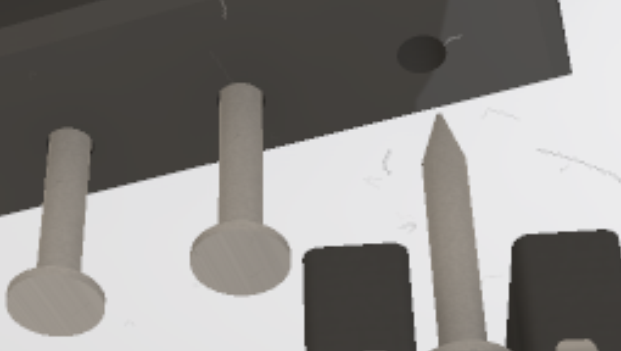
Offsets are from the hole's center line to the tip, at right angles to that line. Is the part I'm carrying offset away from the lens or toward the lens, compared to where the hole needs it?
It's offset away from the lens.

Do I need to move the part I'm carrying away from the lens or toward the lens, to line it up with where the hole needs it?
I need to move it toward the lens.

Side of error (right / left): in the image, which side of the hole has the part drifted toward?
Right

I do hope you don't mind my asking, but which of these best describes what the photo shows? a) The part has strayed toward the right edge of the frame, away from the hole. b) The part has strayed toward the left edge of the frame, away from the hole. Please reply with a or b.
a

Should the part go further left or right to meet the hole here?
left
